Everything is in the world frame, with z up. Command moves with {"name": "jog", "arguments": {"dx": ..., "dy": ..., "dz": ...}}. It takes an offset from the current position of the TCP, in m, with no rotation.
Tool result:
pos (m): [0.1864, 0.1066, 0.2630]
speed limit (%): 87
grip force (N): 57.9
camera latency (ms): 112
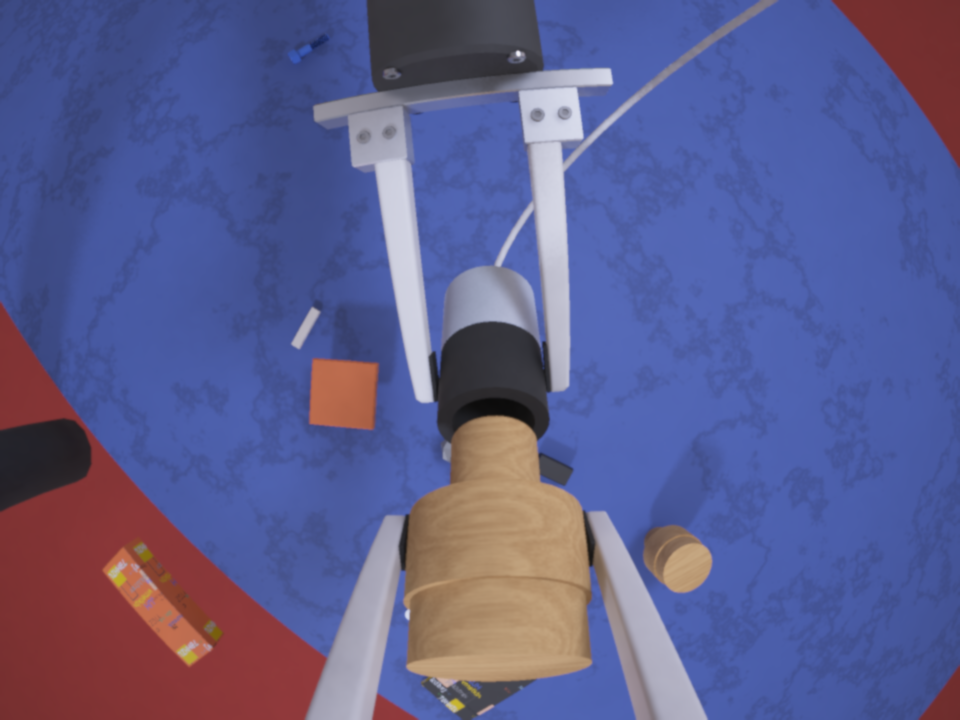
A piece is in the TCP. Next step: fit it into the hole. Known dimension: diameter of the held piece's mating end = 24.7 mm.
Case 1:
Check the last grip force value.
57.9 N

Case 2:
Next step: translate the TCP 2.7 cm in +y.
{"name": "jog", "arguments": {"dx": 0.0000, "dy": 0.0270, "dz": 0.0000}}
